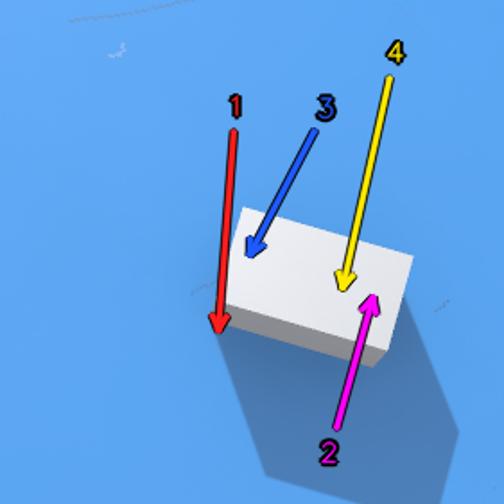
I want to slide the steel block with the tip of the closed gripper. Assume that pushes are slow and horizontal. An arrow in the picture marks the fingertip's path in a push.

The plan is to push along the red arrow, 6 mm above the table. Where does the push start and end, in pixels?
From [233, 131] to [218, 330]

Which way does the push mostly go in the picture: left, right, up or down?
down

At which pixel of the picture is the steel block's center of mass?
[309, 288]

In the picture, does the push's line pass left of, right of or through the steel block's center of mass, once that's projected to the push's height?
Left of it

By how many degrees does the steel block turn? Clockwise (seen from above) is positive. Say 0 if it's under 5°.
-67
